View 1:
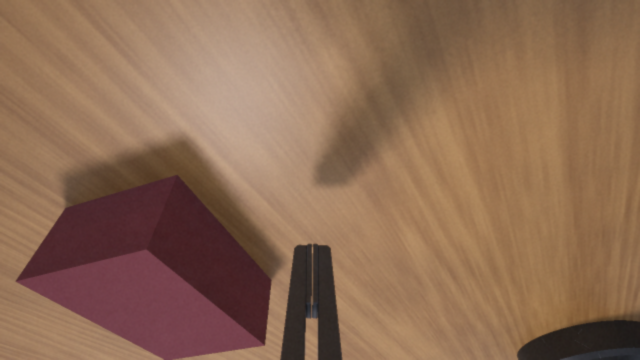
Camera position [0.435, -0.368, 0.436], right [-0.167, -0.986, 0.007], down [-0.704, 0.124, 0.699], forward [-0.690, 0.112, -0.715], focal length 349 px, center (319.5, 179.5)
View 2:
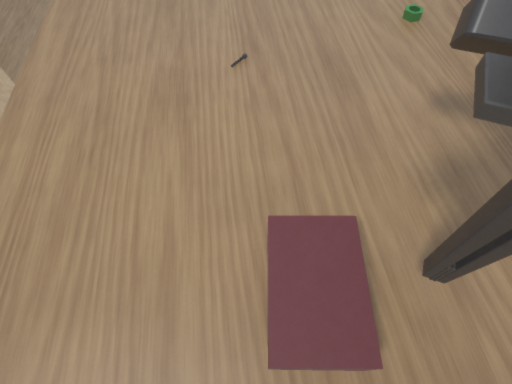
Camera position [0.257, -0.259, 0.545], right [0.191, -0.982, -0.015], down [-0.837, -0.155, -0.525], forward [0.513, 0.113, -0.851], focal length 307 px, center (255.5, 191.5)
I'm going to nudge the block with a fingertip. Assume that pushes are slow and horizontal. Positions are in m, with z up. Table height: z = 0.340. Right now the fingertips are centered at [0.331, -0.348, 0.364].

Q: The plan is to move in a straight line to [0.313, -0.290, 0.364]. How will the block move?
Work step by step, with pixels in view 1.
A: The push goes from [312, 251] to [181, 289].
In view 1, it goes mostly left.
The center of mass is at [170, 280]. Projected to the push's height, it's at [165, 296].
The push's line passes through the center of mass.
Pushing left, through the center of mass, slides it with almost no turn.
Answer: It slides along with almost no turn.
